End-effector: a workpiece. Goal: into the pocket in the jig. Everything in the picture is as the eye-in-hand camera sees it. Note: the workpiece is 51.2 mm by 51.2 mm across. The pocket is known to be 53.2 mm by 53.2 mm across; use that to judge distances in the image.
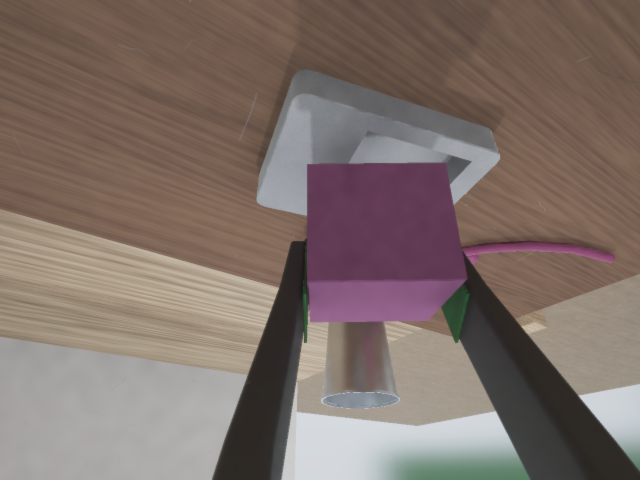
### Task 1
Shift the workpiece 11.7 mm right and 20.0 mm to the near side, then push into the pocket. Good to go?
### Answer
No. That move goes the wrong way. Tilt the workpiece's back end 7 deg to the near side, pivoting on its leading end. Roll it 20 deg clockwise, as seen from its back end. Move the workpiece 11.7 mm right and 20.0 mm to the far side. Then guide it straight in.
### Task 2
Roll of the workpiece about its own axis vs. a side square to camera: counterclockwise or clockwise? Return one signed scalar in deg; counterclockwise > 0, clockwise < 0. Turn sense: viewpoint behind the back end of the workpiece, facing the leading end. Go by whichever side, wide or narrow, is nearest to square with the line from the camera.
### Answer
-9
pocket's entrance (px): [393, 184]
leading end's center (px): [368, 199]
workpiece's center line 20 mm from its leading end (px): [371, 241]
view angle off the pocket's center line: 50 deg
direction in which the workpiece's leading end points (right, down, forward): [-0.01, -0.90, 0.44]
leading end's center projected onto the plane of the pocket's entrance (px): [365, 159]
